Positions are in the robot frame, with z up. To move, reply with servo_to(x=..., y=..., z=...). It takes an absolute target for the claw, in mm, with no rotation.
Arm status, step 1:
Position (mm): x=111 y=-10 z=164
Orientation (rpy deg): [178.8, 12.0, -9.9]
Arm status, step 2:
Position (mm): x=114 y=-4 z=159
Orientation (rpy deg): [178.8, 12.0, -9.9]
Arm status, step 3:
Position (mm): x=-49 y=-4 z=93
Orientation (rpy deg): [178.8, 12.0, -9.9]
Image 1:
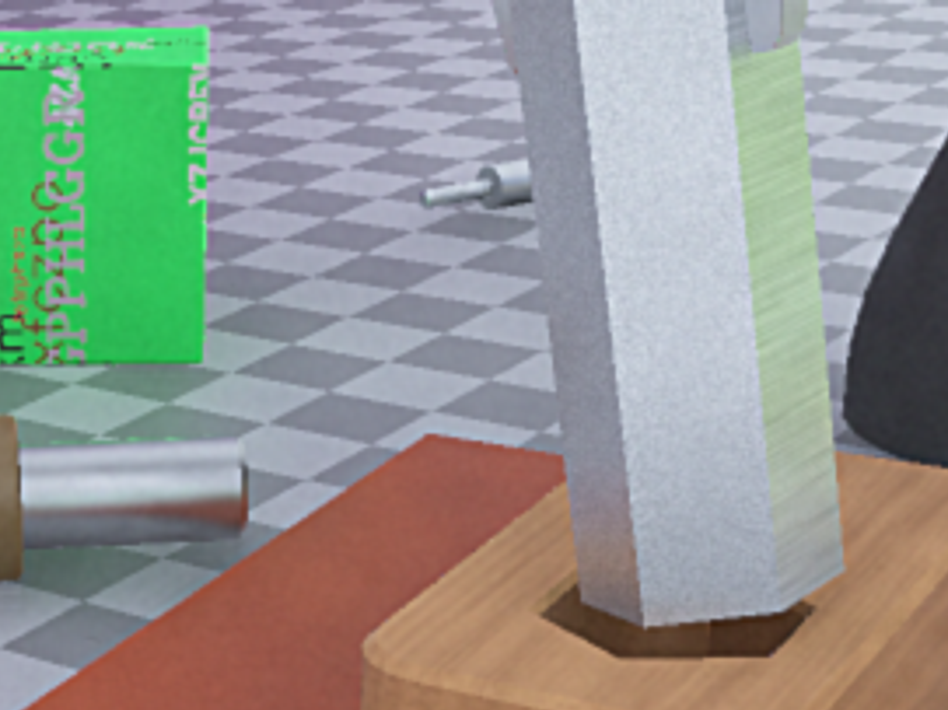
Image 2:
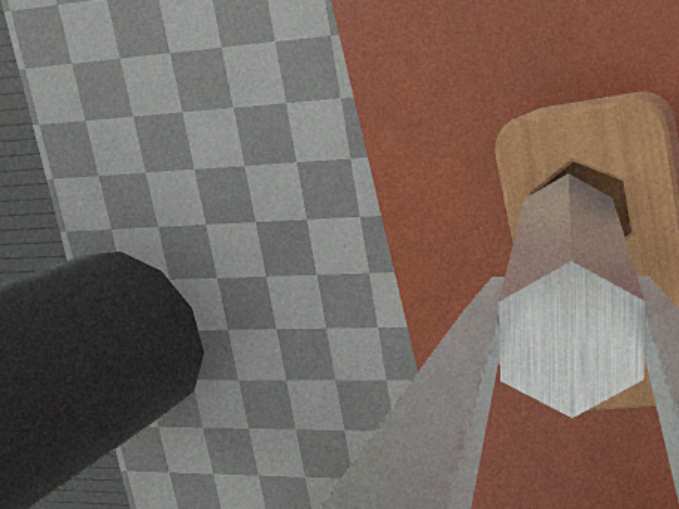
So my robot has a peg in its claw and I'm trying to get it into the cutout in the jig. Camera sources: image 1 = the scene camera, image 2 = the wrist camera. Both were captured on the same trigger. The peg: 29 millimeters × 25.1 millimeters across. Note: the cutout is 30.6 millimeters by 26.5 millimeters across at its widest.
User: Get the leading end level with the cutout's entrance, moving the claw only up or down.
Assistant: servo_to(x=-49, y=-4, z=90)
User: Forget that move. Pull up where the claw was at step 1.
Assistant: x=111 y=-10 z=164
